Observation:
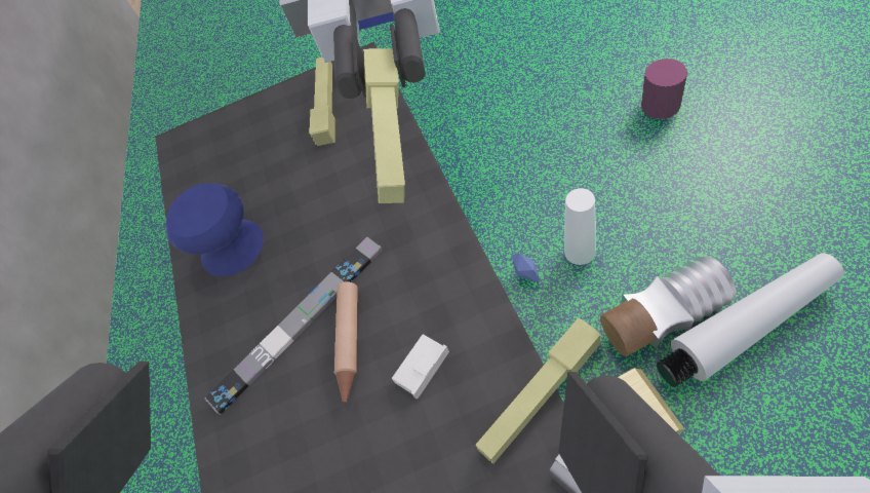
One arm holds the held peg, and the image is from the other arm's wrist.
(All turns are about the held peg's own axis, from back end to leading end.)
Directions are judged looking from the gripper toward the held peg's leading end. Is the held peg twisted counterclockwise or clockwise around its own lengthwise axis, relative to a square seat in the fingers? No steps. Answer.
counterclockwise
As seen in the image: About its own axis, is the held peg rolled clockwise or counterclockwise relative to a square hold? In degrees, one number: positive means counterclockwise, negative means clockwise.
-16
